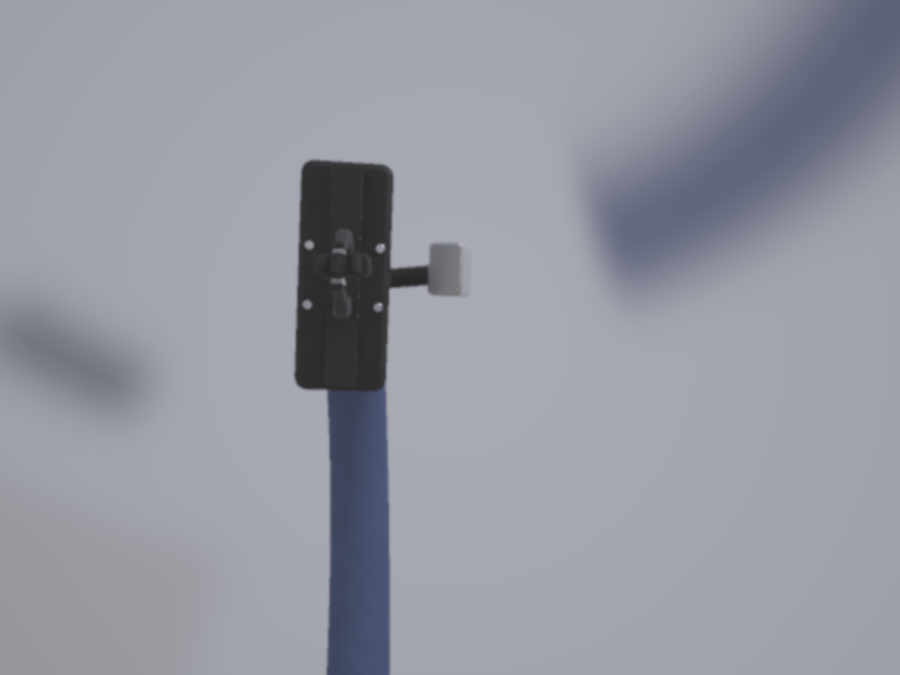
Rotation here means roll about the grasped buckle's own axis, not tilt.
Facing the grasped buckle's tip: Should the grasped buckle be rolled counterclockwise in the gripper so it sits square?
No

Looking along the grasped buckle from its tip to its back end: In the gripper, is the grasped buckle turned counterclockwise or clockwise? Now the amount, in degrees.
4° counterclockwise

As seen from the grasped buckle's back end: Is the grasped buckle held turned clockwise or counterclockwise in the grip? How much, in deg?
4° clockwise
